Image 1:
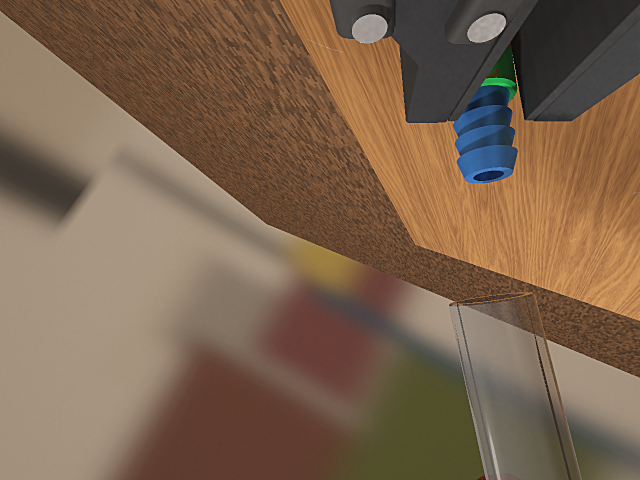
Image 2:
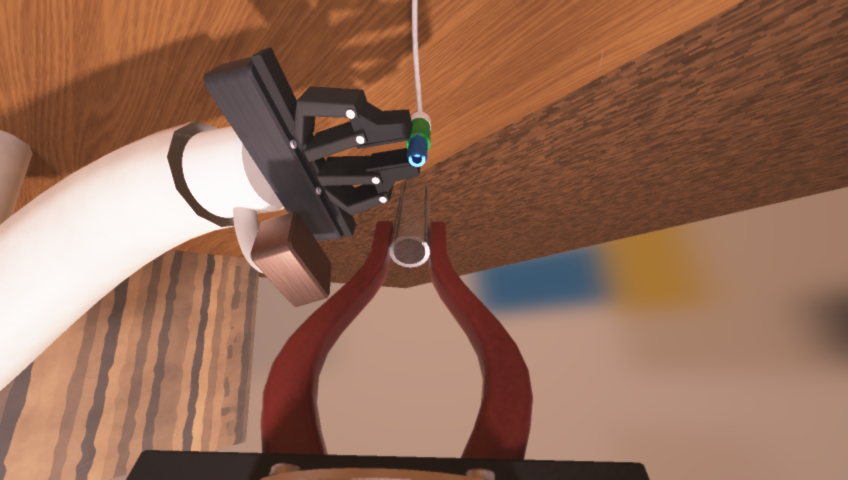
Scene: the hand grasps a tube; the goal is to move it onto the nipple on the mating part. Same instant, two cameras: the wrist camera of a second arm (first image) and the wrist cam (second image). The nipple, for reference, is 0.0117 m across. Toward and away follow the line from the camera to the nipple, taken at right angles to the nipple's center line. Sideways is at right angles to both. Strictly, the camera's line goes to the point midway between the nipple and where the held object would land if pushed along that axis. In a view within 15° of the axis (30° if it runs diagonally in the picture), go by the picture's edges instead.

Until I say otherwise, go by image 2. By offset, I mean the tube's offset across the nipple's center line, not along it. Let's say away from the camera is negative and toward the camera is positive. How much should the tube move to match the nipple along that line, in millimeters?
+3.0 mm
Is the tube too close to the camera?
No.
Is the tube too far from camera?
Yes
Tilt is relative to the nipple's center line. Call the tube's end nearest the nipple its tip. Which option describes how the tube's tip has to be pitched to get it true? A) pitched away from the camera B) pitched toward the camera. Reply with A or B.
B
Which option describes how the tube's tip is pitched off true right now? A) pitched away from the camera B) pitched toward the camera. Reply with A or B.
A
